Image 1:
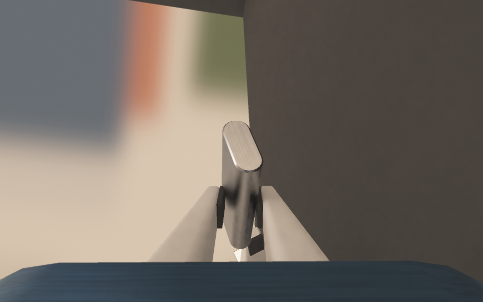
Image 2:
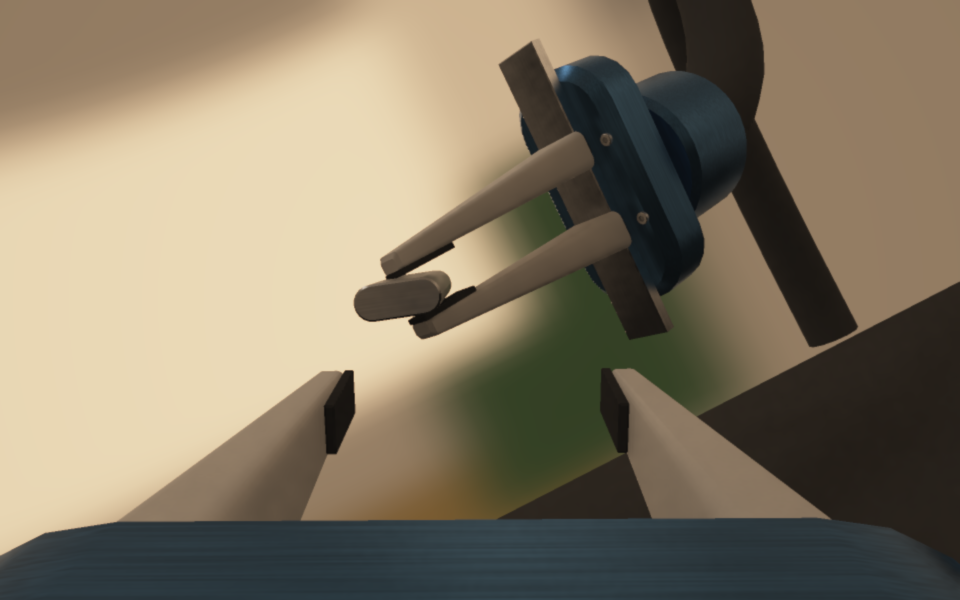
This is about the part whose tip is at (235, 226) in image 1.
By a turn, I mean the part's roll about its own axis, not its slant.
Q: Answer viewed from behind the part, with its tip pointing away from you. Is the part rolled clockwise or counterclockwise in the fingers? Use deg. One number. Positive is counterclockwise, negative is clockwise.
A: 18
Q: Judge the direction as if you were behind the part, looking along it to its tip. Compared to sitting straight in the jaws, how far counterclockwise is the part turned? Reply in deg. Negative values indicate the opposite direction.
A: 18
